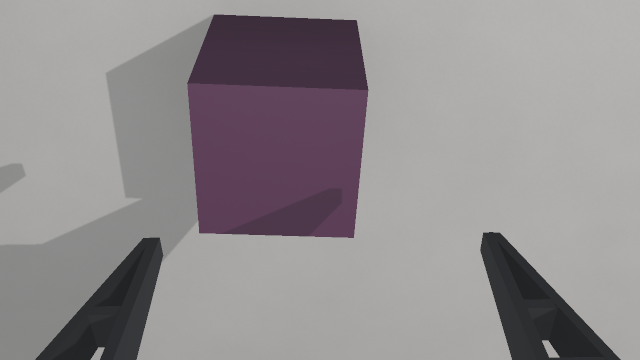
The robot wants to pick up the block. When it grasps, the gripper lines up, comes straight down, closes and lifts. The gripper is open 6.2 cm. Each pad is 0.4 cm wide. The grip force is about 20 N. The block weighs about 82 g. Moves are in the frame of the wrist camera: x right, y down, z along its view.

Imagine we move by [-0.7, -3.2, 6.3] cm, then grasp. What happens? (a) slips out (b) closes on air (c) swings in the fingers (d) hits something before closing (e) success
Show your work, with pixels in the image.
Open fingertips: [191, 113] and [401, 110]
Their height above the table: 1.8 cm
Way in: clear.
The fingers overlap it by 3.0 cm from their tips.
Width at the pads: 4.2 cm
Once gripped, the pads press on it head-on.
Weight: about 82 g
Center of mass: [281, 122], 0.1 cm horizontally from the middle of where it's gripped
The pads can hold that.
Answer: e

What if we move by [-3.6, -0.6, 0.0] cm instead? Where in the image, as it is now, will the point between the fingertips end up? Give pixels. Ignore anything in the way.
[137, 213]

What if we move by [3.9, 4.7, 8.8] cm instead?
[437, 356]

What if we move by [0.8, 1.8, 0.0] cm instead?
[364, 339]

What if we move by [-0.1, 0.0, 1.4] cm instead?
[316, 237]
